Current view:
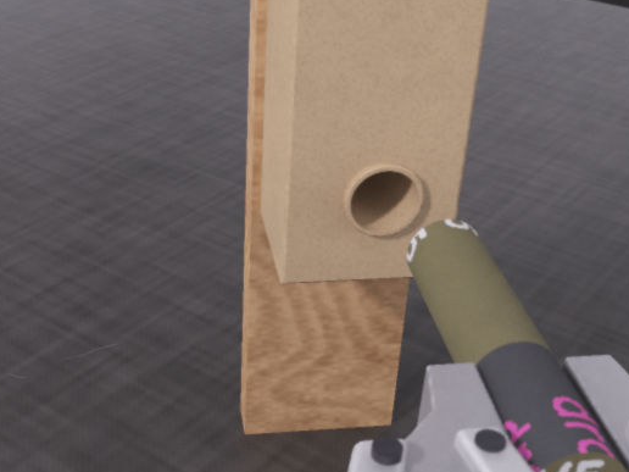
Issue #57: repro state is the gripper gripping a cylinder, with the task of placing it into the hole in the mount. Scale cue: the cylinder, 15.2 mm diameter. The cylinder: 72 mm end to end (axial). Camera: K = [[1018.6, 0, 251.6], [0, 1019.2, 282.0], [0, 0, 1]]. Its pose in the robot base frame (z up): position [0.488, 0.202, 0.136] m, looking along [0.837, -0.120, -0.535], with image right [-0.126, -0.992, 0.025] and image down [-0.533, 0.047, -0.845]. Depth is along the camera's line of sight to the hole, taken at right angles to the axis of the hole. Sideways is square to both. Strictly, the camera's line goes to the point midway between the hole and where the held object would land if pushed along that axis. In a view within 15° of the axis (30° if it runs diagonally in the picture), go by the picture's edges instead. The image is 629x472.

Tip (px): (443, 252)
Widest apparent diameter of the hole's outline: 70 px
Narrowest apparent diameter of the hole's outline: 59 px
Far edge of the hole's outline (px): (398, 227)
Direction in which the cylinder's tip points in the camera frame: [-0.10, -0.50, 0.86]
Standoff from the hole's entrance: 2.77 cm
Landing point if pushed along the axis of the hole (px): (408, 190)
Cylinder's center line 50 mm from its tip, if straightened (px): (531, 409)

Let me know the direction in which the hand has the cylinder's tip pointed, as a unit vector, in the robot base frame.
[1.00, -0.02, -0.03]

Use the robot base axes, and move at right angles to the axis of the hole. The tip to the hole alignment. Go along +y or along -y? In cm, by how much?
+y, 0.54 cm

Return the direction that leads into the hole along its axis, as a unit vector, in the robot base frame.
[1.00, 0.00, 0.00]

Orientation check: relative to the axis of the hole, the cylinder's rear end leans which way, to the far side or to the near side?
Near side
